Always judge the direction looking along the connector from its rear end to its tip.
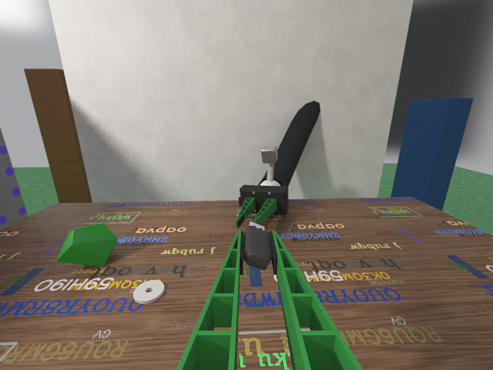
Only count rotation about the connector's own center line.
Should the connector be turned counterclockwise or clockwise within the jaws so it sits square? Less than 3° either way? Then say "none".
counterclockwise

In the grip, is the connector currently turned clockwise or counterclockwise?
clockwise
